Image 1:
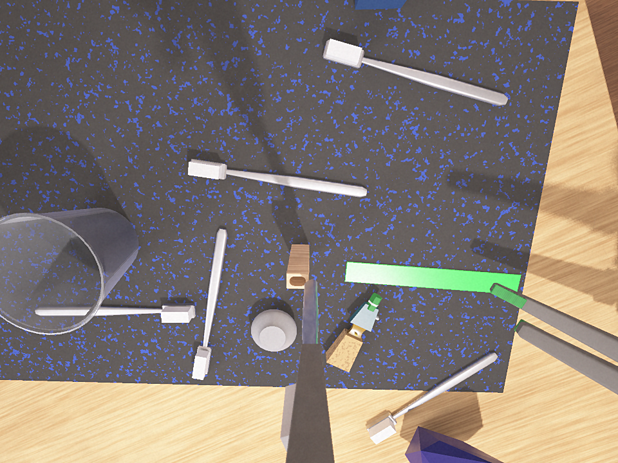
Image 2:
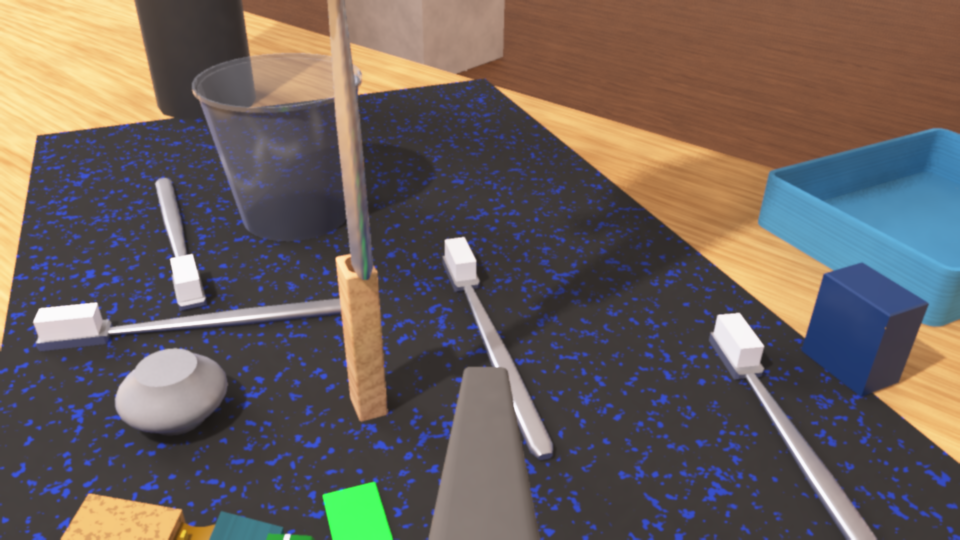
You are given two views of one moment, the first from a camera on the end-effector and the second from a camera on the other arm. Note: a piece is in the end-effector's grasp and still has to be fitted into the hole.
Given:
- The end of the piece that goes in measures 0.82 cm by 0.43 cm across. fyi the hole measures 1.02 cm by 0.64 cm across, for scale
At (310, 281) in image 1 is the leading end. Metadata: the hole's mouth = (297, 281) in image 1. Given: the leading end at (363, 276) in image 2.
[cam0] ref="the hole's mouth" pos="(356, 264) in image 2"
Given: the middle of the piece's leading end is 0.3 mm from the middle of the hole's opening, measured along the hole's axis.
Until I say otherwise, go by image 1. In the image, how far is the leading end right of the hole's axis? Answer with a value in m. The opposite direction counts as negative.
0.0082

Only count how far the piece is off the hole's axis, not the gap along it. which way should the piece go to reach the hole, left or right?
left

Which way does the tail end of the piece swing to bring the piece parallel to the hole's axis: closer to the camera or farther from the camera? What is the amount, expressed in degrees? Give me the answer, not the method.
Closer, 1 degree

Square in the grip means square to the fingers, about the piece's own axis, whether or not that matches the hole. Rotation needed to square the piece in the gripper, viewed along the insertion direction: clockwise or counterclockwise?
Clockwise

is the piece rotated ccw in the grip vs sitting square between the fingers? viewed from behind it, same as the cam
yes

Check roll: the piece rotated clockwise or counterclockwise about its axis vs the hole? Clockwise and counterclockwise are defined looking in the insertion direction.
Counterclockwise

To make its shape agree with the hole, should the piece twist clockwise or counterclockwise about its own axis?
Clockwise
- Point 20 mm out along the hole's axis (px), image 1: (296, 295)
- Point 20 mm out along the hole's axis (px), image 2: (351, 208)
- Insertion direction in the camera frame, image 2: [-0.01, 0.84, 0.54]
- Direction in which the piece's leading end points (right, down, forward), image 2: [0.00, 0.84, 0.54]
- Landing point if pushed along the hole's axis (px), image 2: (363, 277)
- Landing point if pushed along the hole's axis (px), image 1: (310, 281)
